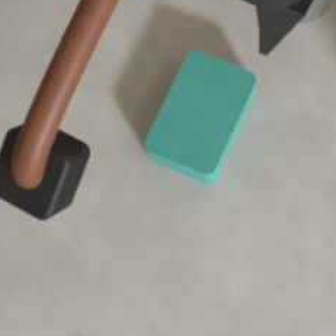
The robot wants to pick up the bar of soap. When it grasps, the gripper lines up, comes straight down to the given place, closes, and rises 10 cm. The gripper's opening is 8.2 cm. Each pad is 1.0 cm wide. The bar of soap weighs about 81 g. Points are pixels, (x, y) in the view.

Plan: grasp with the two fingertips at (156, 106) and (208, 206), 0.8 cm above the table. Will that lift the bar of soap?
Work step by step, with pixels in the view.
Way in: clear.
The fingers overlap it by 1.6 cm from their tips.
They meet a corner or a slope.
That's too steep for friction to hold.
Answer: No.
